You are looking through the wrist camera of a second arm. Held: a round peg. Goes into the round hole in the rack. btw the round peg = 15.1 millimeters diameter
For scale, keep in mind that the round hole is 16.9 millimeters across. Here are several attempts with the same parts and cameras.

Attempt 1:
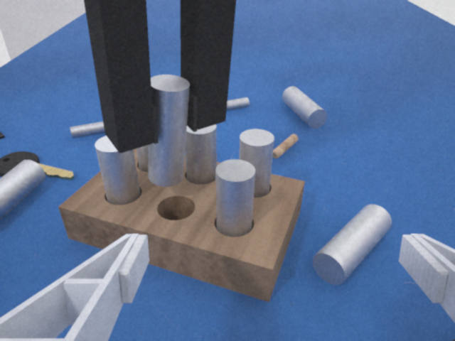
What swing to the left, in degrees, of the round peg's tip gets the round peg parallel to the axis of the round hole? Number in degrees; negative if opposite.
-6
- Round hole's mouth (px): (176, 207)

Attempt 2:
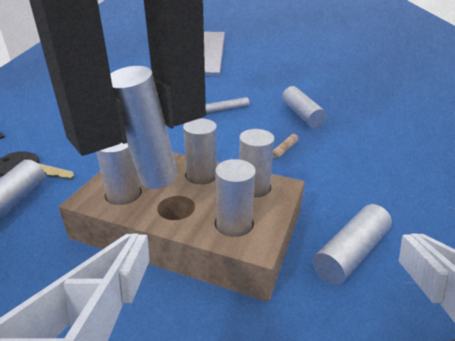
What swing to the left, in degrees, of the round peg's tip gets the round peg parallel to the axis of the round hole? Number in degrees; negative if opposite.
+8
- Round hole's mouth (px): (176, 207)

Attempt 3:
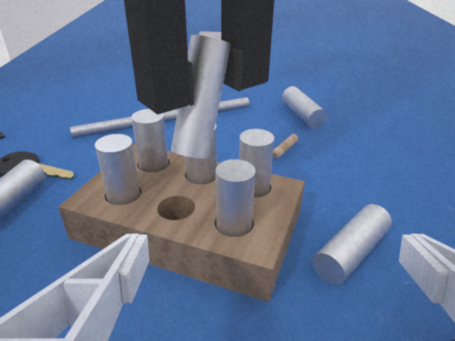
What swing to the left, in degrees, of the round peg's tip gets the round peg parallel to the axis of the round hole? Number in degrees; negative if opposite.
-14
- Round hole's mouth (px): (176, 207)

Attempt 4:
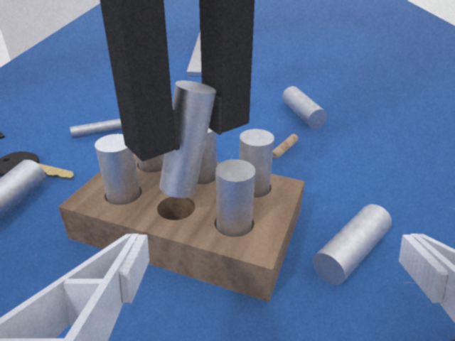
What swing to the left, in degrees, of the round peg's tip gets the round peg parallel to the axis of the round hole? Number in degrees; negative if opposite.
-13
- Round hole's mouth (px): (176, 207)

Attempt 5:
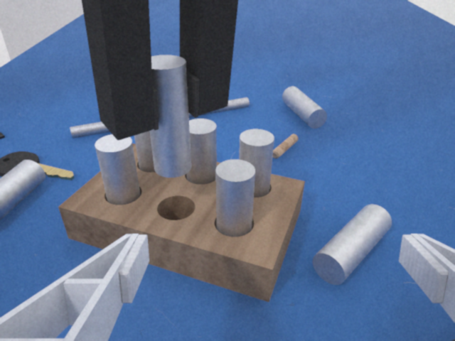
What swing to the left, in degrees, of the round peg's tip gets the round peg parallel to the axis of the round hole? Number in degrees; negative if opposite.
0
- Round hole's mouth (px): (176, 207)

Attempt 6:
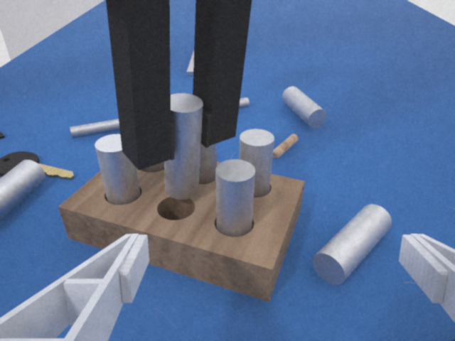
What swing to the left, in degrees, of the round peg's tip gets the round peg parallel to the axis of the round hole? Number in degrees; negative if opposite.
-4
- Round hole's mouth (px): (176, 207)
